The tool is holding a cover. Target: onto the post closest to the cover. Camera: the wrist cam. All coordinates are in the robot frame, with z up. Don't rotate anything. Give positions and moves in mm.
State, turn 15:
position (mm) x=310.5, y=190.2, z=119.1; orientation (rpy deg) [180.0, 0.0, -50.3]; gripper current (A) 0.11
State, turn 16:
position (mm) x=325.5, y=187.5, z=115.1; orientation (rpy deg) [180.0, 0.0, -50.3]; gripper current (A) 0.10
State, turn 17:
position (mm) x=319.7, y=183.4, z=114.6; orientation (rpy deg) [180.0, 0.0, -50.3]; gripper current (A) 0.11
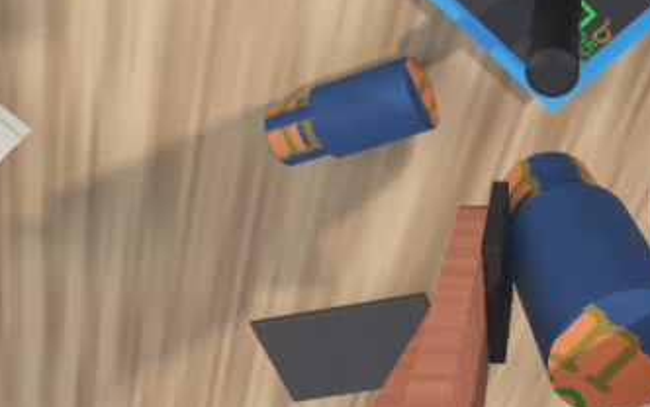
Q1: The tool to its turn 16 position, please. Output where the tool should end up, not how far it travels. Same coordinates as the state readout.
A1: x=325.5, y=187.5, z=115.1
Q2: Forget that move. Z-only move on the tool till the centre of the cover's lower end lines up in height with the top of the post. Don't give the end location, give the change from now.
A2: x=0.0, y=0.0, z=-30.7
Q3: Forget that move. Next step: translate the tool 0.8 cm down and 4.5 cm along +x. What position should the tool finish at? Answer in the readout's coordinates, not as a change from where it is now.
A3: x=364.7, y=183.4, z=106.6
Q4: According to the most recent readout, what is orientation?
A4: [180.0, 0.0, -50.3]
